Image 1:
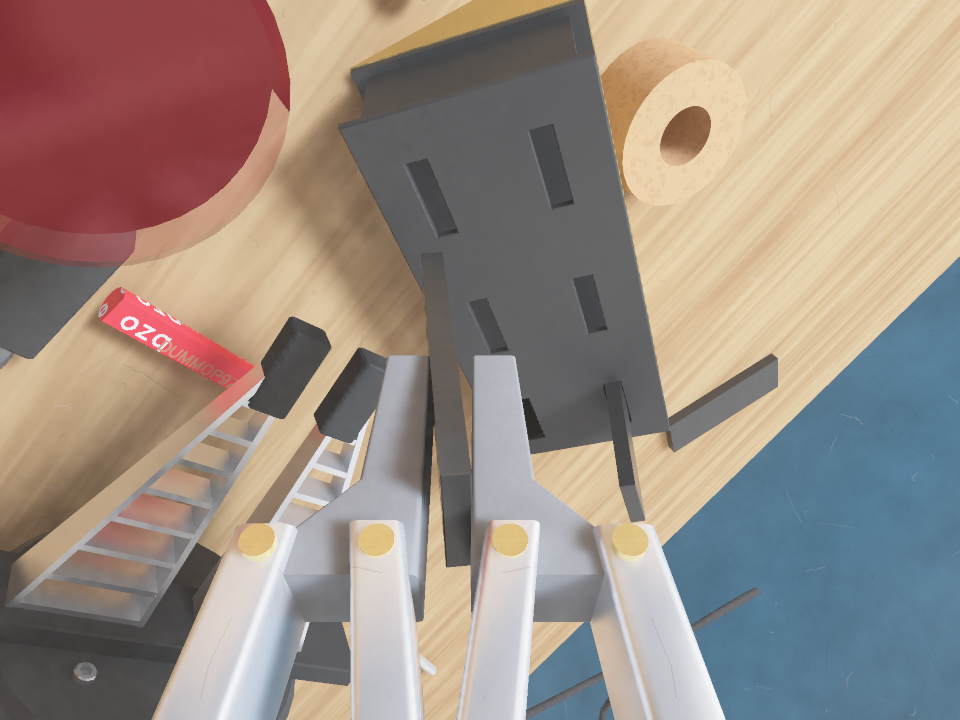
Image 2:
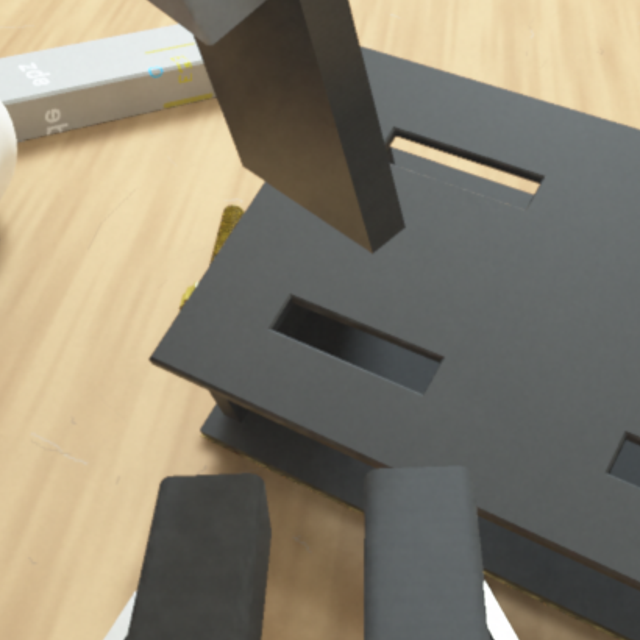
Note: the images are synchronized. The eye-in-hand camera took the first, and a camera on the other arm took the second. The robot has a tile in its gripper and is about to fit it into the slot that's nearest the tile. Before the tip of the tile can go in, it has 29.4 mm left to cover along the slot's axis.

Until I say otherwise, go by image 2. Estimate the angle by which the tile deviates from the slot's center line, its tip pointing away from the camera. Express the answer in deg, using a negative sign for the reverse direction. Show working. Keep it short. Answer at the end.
Tip at [320, 196]
20 mm back along its center line: [265, 23]
If it were straight, that would be at [272, 56]
The difference has a component of 37.2 px away from the camera
At about 9.01 px/mm, that's 37.2 / 9.01 = 4.1 mm
Its back end leans asin(4.1 / 20) = 12° that way, so its tip points towards the camera
Answer: -12
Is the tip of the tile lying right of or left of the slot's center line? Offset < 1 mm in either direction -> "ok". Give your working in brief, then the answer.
Tip at [320, 196], slot at [354, 342]
Gap along the axis ≈ 29.4 mm
Pushed straight in, it lands at [368, 338]
Its miss has a component of 14.9 px right
Scale that way ≈ 8.49 px/mm
Offset = 14.9 / 8.49 = 1.8 mm
Answer: right
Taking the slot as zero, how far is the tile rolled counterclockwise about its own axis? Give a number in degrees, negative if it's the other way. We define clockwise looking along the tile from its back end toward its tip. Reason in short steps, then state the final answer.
Across its tip, its midline runs from [304, 209] to [336, 184]
Matched to the slot, that would run from [309, 211] to [331, 182]
So it's rolled about 17° clockwise
Answer: -17
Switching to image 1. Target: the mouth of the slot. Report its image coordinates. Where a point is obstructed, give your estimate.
[432, 200]
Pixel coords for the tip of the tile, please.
[434, 296]
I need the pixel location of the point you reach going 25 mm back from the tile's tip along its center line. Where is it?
[442, 377]
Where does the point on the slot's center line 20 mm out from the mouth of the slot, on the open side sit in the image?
[428, 260]
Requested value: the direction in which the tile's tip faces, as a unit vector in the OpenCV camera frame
[-0.11, -0.62, 0.78]
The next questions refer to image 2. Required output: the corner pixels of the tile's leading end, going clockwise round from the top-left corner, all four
[243, 168], [273, 145], [406, 228], [373, 255]
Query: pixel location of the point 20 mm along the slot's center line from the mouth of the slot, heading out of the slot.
[321, 254]
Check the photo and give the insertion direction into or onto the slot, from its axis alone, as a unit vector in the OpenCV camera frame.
[0.21, 0.46, 0.86]
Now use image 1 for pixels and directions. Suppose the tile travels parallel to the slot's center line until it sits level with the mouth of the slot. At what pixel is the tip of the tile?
[439, 203]
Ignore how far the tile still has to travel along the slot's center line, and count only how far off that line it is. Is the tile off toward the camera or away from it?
away
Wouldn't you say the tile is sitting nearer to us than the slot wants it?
No
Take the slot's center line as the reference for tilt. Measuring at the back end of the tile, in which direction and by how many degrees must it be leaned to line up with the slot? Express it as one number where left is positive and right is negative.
+5°
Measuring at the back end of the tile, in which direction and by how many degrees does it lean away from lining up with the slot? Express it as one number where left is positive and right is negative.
-5°
